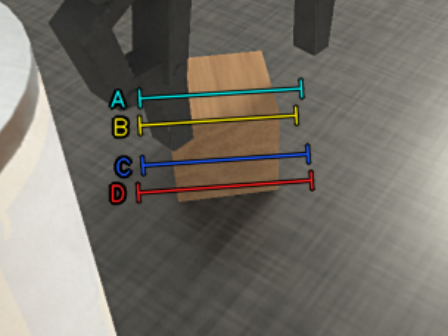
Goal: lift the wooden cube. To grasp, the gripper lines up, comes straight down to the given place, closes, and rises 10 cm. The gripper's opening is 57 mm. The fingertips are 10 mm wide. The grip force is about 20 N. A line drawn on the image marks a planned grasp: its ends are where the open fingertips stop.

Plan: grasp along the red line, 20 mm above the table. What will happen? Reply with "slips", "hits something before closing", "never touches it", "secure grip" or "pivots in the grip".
never touches it
